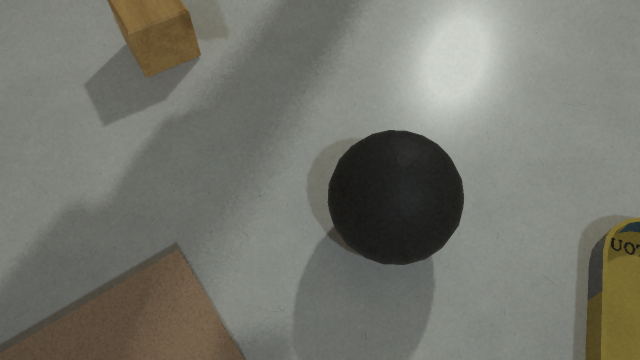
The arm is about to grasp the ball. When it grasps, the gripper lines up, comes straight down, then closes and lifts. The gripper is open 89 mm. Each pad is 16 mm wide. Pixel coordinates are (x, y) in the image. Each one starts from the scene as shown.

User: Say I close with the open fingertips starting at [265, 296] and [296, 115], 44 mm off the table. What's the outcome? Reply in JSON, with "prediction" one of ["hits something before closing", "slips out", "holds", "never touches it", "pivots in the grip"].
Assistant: {"prediction": "never touches it"}

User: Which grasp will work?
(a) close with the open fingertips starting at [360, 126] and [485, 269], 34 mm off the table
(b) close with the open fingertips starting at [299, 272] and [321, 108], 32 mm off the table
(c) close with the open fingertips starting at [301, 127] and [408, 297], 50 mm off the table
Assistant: (a)

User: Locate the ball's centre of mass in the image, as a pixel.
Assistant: [394, 197]

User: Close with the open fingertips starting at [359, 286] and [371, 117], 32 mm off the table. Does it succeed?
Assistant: Yes

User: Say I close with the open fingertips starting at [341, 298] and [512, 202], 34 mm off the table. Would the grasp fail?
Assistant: Yes.

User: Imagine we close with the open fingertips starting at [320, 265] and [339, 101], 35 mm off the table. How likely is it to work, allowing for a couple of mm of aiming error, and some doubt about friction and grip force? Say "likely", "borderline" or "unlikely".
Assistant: unlikely

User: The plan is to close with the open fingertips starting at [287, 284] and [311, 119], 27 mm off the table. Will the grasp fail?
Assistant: Yes

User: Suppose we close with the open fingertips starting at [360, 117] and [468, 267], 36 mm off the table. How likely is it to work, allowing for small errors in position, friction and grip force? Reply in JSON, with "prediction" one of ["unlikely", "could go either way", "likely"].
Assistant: {"prediction": "likely"}
